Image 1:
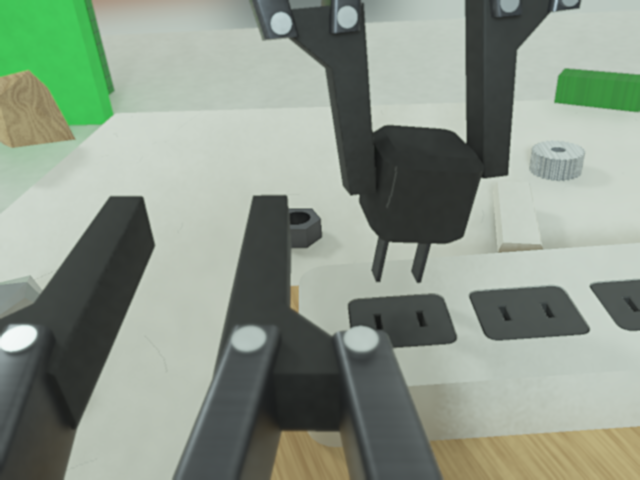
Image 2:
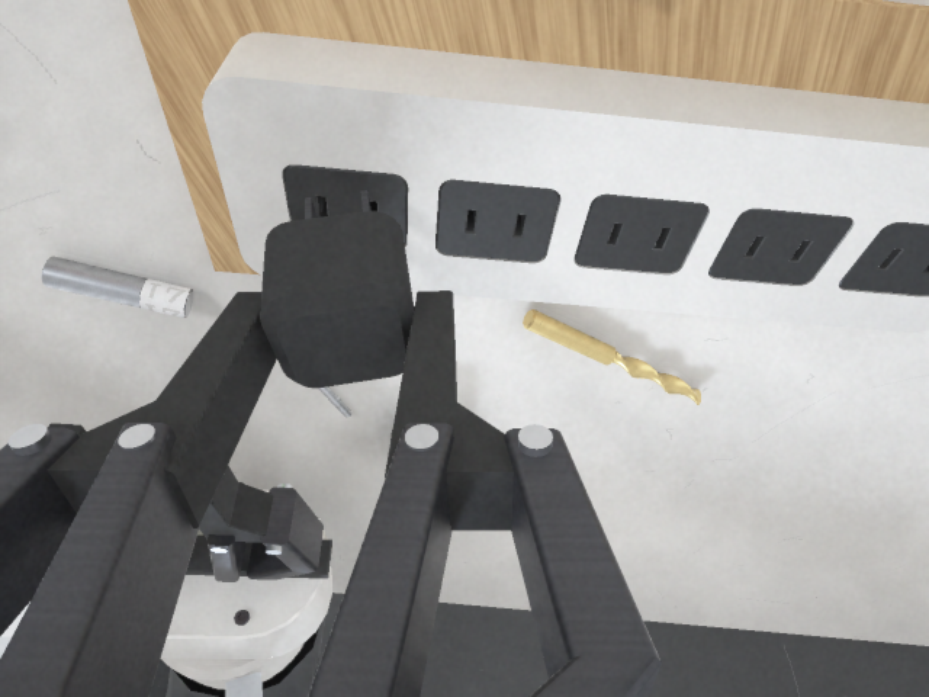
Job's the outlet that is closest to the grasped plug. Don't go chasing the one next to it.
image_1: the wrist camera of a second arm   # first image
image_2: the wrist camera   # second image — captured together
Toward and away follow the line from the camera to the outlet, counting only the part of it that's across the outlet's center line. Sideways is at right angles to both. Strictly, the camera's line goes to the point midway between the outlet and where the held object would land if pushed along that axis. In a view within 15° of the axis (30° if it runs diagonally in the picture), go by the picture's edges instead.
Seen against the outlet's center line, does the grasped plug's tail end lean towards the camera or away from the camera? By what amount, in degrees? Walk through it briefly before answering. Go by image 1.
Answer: Tip at (395, 277)
30 mm back along its center line: (416, 188)
If it were straight, that would be at (396, 188)
The difference has a component of 1.6 px away from the camera
At about 1.62 px/mm, that's 1.6 / 1.62 = 1.0 mm
Its tail end leans asin(1.0 / 30) = 2° that way, so its tip points towards the camera
Answer: 2° away
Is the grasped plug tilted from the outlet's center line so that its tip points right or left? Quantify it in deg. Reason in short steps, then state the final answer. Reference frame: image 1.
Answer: Tip at (395, 277)
30 mm back along its center line: (416, 188)
If it were straight, that would be at (396, 188)
The difference has a component of 20.6 px right
At about 3.67 px/mm, that's 20.6 / 3.67 = 5.6 mm
Its tail end leans asin(5.6 / 30) = 11° that way, so its tip points left
Answer: 11° left
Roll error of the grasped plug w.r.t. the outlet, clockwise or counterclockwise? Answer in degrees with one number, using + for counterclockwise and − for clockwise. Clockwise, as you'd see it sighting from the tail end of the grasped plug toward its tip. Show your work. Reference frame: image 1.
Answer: Across its tip, its midline runs from (373, 277) to (417, 278)
Matched to the outlet, that would run from (372, 275) to (418, 279)
So it's rolled about 7° counterclockwise
Answer: 7
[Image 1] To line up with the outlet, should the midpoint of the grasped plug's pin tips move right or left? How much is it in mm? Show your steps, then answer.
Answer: Tip at (395, 277), outlet at (400, 320)
Gap along the axis ≈ 9.2 mm
Pushed straight in, it lands at (395, 302)
Its miss has a component of 4.6 px left
Scale that way ≈ 3.31 px/mm
Offset = 4.6 / 3.31 = 1.4 mm
Answer: 1.4 mm right
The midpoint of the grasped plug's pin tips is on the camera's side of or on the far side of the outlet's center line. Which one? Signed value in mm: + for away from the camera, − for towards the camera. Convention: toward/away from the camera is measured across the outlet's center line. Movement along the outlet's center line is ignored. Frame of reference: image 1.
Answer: 8.8
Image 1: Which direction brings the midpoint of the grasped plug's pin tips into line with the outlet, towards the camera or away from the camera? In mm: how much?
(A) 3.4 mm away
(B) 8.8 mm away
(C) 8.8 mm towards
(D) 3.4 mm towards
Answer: C
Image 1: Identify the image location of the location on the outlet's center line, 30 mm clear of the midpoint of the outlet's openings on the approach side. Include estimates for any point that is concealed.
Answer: (400, 233)
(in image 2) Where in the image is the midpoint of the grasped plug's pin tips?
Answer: (338, 204)
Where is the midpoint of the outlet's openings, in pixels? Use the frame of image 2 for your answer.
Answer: (347, 210)
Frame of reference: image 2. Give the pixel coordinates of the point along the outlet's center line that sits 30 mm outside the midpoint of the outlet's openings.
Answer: (327, 295)
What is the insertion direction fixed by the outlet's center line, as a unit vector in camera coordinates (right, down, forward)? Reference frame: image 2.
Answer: [0.02, -0.77, 0.64]
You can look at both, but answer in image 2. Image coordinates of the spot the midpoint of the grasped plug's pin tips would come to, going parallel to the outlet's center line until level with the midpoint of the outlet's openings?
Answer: (345, 181)
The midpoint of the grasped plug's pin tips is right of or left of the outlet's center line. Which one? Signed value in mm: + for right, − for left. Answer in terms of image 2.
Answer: -2.4
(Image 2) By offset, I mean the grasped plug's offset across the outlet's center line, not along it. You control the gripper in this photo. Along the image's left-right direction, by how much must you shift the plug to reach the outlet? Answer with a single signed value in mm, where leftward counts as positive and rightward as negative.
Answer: -2.4 mm
